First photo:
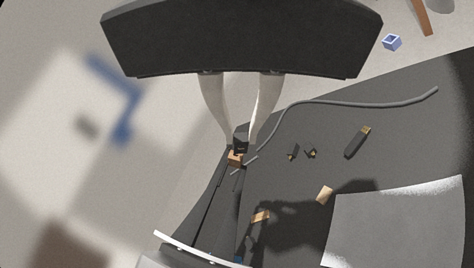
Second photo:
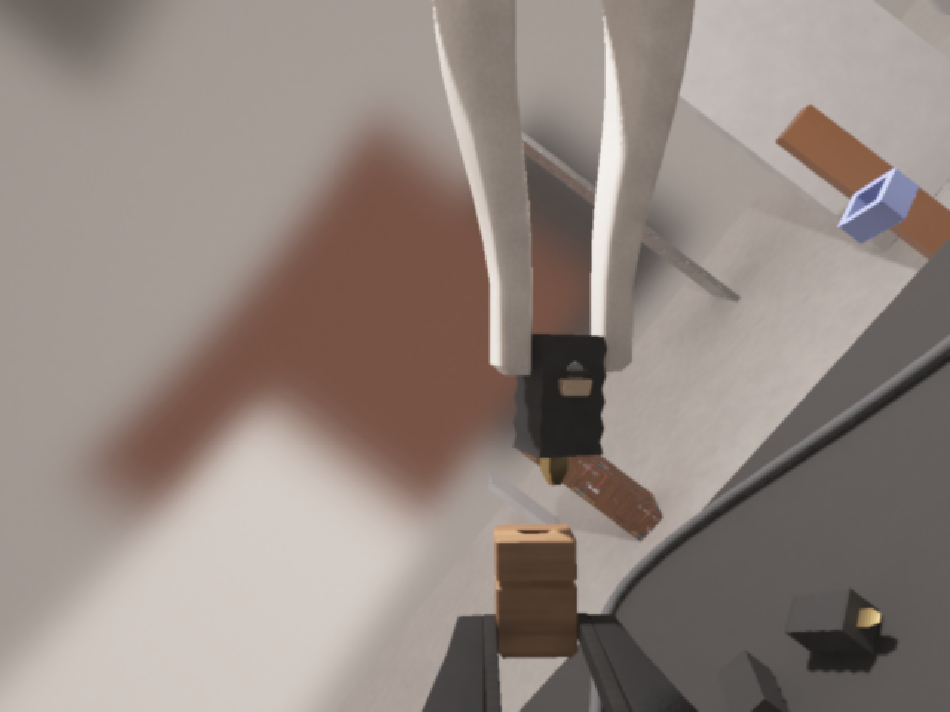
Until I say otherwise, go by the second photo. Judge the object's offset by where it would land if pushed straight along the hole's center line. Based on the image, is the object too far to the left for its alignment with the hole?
No
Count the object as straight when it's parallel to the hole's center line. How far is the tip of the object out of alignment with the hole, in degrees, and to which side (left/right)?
3 degrees, left
